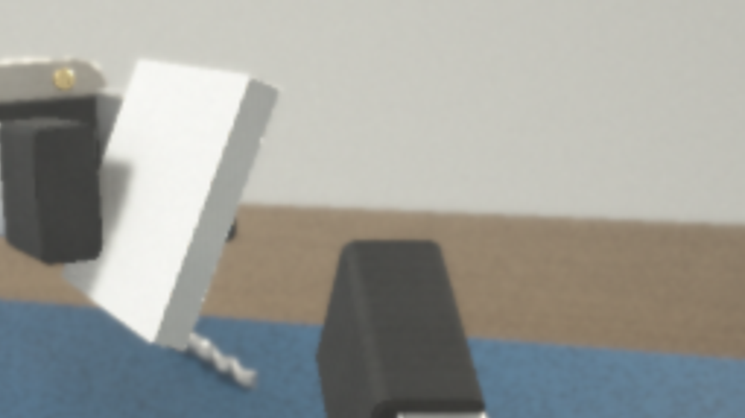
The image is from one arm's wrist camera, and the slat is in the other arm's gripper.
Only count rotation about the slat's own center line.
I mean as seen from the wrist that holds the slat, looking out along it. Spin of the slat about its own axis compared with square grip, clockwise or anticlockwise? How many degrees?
anticlockwise, 24 degrees
